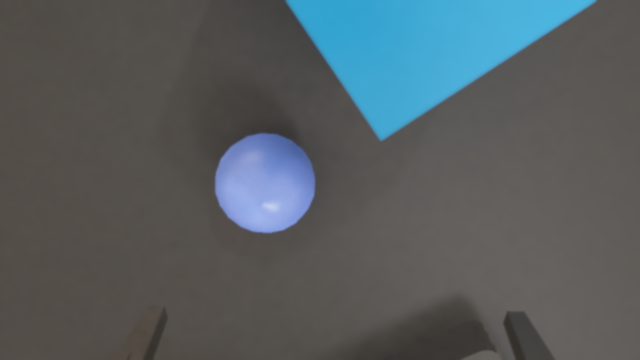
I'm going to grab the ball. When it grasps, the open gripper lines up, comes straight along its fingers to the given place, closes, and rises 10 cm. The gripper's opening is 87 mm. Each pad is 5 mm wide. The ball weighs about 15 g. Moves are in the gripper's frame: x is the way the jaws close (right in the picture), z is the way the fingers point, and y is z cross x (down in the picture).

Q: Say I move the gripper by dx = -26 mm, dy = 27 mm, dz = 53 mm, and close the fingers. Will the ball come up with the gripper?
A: No

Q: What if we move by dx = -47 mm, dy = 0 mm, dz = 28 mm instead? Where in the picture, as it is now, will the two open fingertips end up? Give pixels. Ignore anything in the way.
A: [46, 235] and [322, 238]

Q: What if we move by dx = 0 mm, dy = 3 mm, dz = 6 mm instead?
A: [175, 300] and [496, 305]

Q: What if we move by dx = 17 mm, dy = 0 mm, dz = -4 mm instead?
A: [227, 327] and [579, 333]

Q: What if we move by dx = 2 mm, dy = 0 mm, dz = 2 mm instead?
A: [176, 306] and [511, 311]

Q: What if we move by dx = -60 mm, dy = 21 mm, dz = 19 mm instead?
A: [14, 303] and [281, 307]
